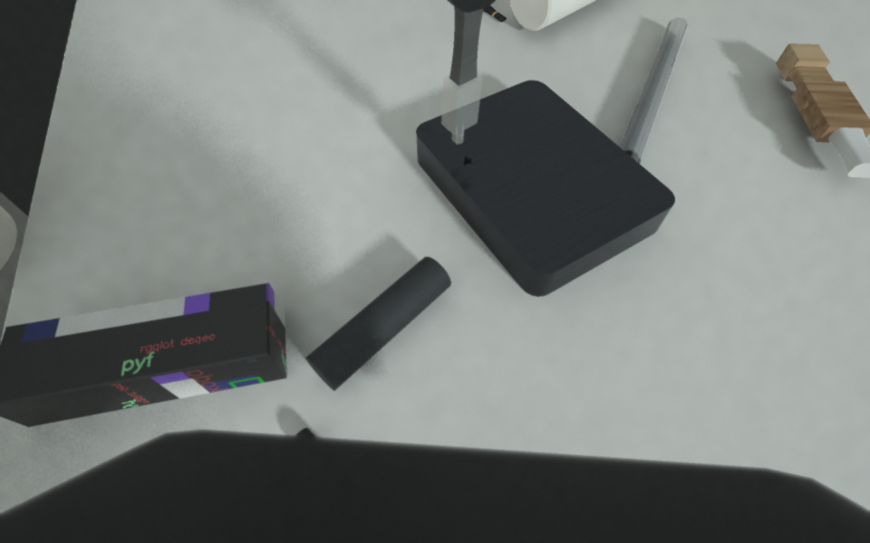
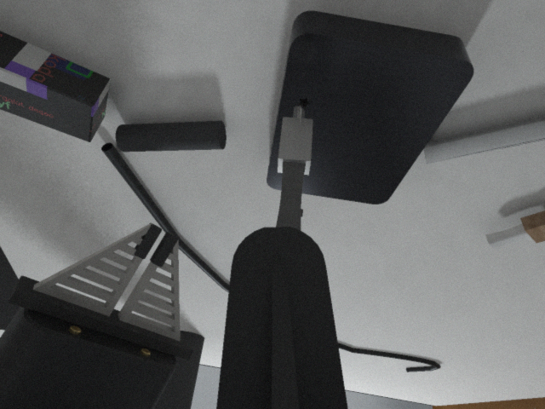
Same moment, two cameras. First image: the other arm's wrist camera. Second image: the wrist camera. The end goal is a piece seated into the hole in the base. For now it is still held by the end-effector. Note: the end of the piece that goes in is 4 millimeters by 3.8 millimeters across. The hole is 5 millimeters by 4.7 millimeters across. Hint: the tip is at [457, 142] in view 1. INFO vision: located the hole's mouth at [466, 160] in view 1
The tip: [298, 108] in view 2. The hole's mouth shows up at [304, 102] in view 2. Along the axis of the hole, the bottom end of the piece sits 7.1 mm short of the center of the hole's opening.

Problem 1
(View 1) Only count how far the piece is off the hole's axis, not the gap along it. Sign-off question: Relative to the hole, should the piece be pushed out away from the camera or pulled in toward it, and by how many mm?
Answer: In toward the camera, 1.2 mm
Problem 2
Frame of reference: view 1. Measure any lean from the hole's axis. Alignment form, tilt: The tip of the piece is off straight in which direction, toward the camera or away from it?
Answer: The tip is off straight by 2.3° away from the camera.
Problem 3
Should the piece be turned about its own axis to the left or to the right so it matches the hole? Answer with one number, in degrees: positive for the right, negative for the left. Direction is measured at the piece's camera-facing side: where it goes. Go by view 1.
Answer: -6.6
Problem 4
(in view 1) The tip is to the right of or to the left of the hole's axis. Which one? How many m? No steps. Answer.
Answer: 0.0035 m left
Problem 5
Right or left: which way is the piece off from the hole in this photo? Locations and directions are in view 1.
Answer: It's off to the left.
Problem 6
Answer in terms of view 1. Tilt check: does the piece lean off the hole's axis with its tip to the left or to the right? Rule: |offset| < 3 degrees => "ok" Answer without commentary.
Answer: ok
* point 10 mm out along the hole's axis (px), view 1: [468, 138]
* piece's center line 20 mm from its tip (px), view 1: [461, 93]
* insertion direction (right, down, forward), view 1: [0.00, 0.54, 0.84]
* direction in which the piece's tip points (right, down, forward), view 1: [-0.02, 0.51, 0.86]
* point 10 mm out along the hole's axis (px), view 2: [303, 121]
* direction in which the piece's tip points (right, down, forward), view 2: [0.10, -0.84, 0.53]
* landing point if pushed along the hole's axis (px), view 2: [299, 94]
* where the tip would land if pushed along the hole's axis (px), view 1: [457, 157]
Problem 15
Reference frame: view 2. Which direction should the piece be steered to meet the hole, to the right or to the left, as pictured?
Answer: It should be steered to the right.
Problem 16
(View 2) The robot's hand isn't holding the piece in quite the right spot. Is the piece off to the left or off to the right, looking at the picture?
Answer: It's off to the left.
